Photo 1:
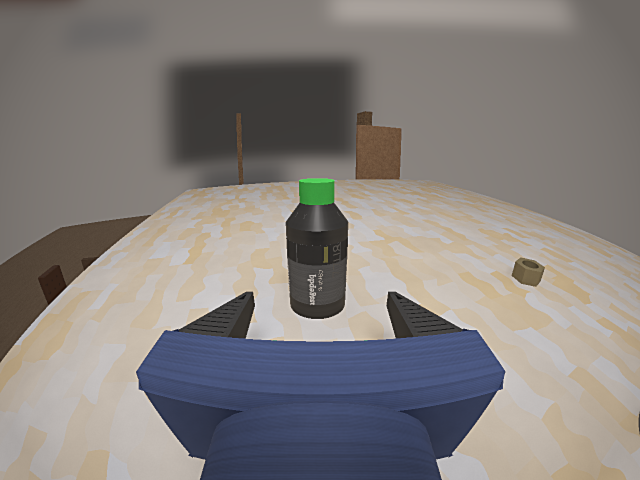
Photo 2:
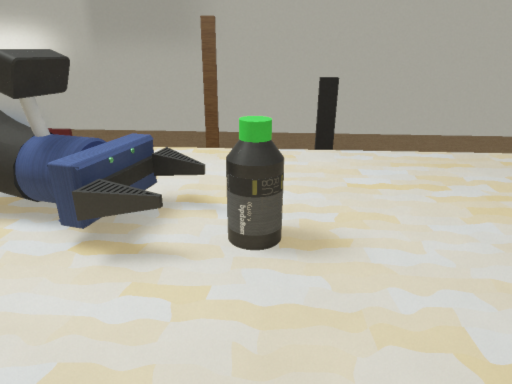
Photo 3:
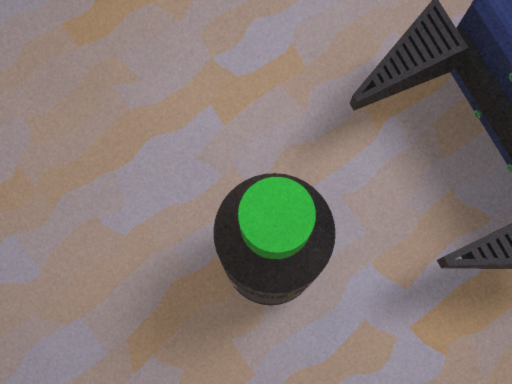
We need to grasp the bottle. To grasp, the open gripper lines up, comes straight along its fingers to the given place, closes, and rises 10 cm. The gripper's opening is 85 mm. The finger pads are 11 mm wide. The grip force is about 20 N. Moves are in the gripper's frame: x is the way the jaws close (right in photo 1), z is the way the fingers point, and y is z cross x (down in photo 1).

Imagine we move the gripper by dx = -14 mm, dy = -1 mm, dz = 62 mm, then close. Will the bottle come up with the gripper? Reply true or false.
true

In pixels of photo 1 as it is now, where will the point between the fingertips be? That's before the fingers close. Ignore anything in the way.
[303, 257]
